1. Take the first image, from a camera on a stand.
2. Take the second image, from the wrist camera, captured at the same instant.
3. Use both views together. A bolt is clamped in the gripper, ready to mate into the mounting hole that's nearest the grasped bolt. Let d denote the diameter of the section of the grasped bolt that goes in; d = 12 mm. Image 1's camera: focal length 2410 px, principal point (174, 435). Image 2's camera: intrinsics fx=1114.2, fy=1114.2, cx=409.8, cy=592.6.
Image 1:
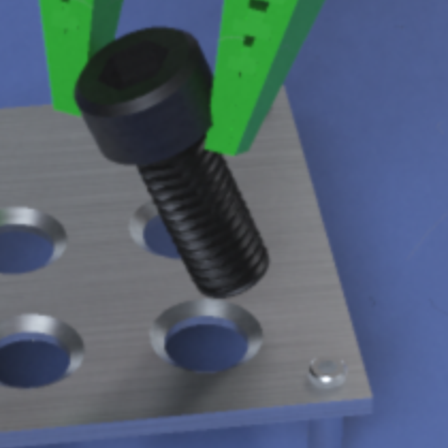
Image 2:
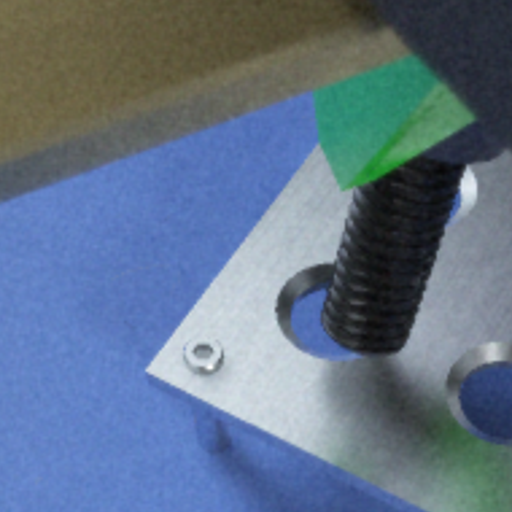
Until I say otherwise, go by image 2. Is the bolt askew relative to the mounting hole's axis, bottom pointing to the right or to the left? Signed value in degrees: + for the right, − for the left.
-10
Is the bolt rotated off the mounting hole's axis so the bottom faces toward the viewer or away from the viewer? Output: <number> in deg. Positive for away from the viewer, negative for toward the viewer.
-18
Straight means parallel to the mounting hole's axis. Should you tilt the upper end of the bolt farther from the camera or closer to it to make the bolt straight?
closer
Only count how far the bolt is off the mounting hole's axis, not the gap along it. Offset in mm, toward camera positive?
7.2 mm
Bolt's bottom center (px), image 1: (233, 272)
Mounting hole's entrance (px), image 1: (206, 335)
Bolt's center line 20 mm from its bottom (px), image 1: (183, 169)
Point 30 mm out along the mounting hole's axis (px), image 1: (206, 167)
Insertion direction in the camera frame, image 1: [0.01, 0.73, 0.68]
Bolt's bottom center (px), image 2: (363, 330)
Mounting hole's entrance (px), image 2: (335, 310)
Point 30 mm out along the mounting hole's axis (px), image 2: (343, 143)
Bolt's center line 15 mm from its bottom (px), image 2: (394, 229)
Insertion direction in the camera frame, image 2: [-0.09, 0.40, 0.91]
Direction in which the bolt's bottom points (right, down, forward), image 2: [-0.27, 0.64, 0.72]
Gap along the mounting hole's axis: 5.9 mm
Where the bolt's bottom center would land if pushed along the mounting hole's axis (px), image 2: (361, 357)
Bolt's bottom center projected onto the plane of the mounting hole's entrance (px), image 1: (232, 303)
